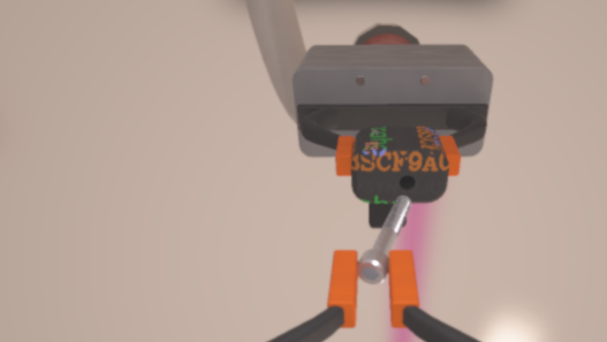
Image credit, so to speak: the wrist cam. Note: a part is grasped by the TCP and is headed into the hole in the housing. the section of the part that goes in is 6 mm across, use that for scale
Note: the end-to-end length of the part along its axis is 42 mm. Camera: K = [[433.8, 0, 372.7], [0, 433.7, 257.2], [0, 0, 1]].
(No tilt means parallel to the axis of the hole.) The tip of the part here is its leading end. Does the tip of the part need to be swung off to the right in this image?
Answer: No.
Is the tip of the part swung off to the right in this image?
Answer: Yes.
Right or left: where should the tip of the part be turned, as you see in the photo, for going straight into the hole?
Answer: left
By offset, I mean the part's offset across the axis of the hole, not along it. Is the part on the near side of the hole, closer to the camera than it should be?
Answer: Yes
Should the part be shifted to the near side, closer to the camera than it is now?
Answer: No
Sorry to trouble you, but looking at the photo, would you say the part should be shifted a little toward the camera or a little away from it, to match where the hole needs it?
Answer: away
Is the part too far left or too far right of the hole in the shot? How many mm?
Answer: Left, 2.4 mm
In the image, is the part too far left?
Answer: Yes
